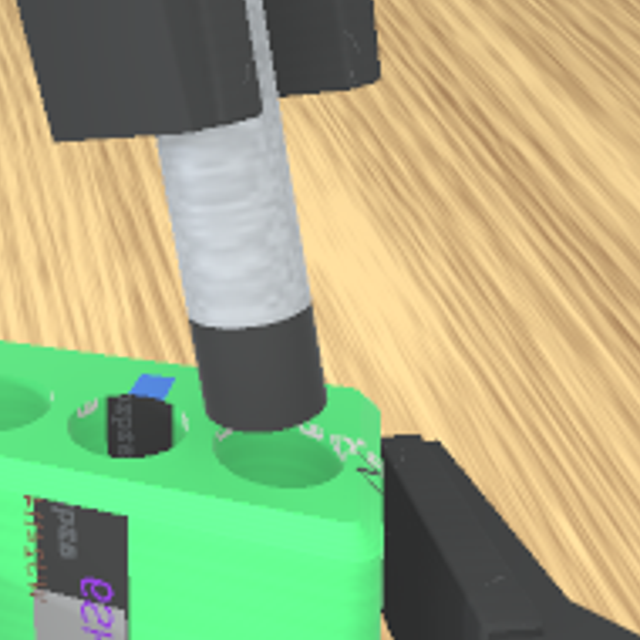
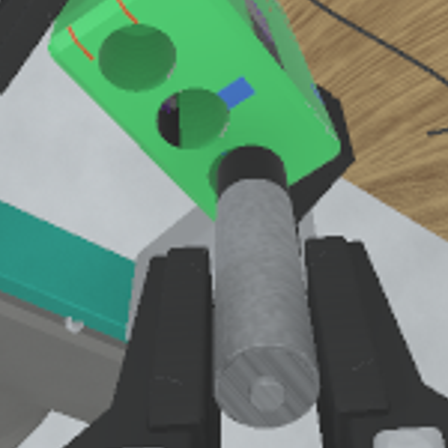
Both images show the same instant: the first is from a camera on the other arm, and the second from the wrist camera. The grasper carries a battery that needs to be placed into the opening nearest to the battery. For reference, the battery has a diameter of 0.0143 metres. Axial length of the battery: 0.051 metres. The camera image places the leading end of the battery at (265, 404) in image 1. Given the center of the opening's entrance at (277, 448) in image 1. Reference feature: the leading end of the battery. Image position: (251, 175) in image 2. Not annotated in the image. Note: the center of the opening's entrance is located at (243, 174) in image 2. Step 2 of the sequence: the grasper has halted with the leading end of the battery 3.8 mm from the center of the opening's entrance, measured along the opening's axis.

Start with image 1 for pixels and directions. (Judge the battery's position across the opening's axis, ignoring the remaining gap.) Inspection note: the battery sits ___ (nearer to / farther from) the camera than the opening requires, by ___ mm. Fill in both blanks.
Farther from, 2.8 mm
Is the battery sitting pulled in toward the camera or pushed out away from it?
Pushed out away from the camera, 2.8 mm.
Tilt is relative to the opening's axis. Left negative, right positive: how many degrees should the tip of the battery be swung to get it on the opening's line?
-10°
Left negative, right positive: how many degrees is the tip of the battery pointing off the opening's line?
10°
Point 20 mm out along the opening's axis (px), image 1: (279, 280)
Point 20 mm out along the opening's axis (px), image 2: (257, 247)
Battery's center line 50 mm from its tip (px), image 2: (267, 389)
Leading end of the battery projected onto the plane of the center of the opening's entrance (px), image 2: (248, 162)
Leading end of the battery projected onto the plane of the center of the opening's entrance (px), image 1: (265, 434)
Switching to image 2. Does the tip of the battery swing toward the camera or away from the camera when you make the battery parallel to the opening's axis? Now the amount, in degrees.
Toward, 9 degrees
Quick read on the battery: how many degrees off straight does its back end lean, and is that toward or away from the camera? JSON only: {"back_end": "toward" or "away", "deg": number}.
{"back_end": "toward", "deg": 9}
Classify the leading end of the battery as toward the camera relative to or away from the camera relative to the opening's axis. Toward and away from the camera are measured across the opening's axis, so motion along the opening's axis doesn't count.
Toward
